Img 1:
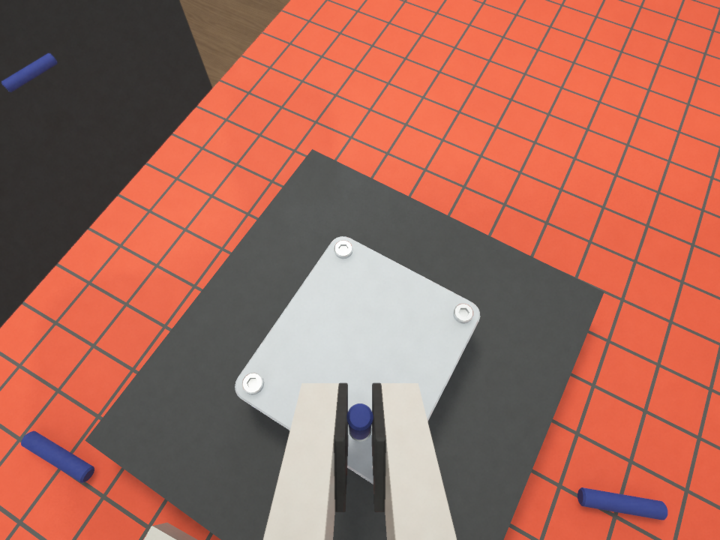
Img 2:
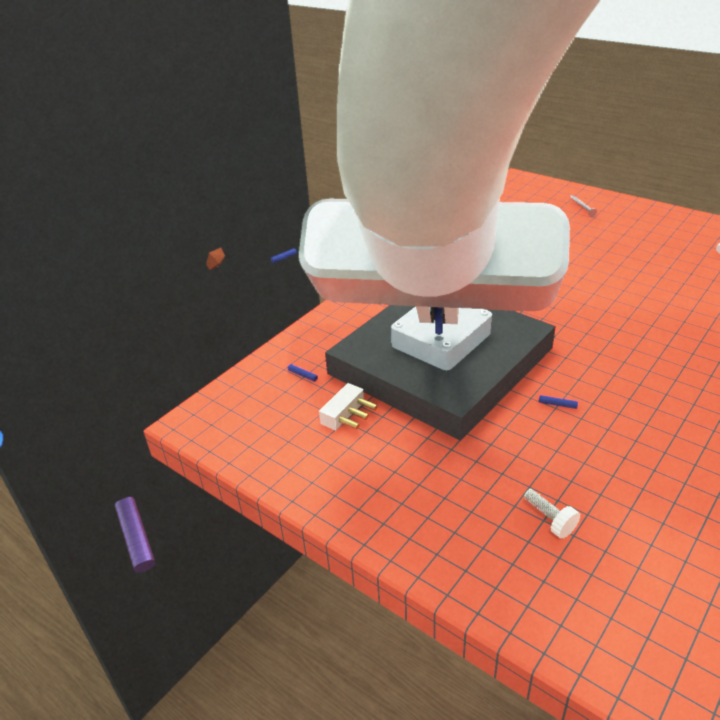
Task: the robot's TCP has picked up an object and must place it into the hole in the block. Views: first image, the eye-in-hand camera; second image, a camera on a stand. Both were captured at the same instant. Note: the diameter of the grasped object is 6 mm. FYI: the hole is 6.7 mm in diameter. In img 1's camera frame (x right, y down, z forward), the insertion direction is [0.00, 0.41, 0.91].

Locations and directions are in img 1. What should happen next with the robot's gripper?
It's lined up and straight, so push it straight in.
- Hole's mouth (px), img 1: (360, 429)
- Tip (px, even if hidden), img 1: (360, 428)
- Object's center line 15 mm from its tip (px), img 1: (360, 422)
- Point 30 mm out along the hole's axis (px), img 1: (360, 417)
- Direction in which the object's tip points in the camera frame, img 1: [0.00, 0.41, 0.91]
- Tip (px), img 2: (438, 333)
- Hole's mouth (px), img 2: (438, 337)
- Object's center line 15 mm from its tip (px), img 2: (439, 316)
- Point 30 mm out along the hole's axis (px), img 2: (439, 304)
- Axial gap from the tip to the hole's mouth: 4.6 mm
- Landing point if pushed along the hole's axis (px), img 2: (438, 338)
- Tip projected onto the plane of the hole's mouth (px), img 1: (360, 430)
